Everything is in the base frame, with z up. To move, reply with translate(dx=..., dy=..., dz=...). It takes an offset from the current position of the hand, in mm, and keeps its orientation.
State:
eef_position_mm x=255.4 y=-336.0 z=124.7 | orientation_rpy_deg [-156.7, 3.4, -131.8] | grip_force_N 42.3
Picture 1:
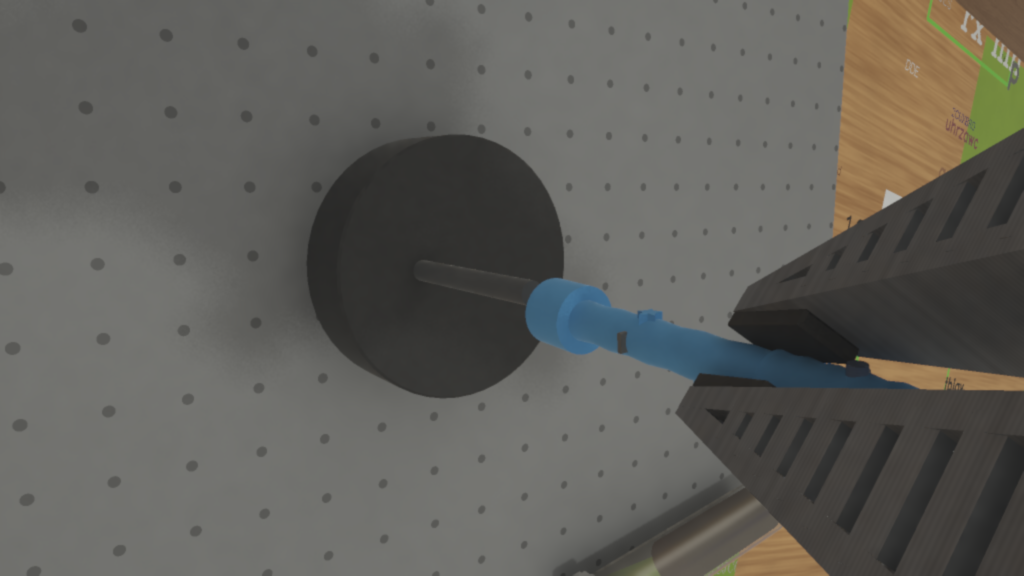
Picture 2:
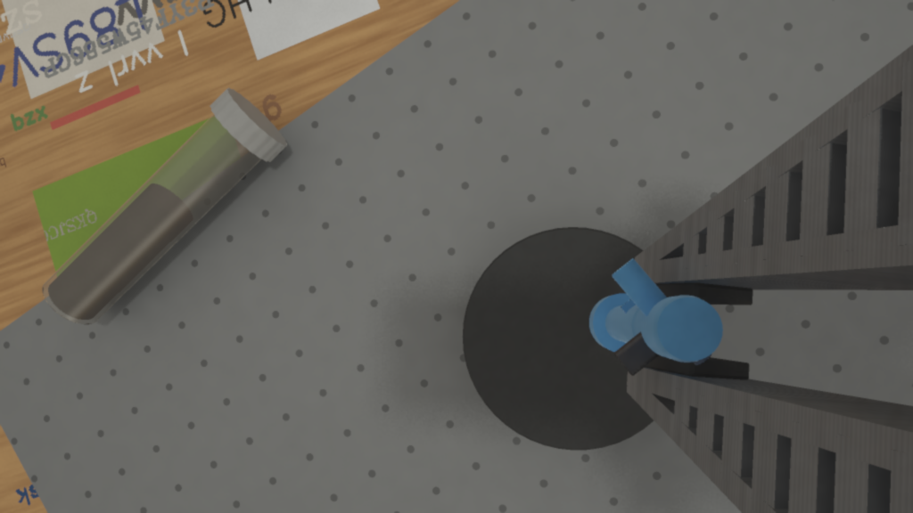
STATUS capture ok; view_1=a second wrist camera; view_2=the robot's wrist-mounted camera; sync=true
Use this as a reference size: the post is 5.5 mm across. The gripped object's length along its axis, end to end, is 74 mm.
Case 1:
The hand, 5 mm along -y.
translate(dx=0.0, dy=-5.0, dz=0.0)
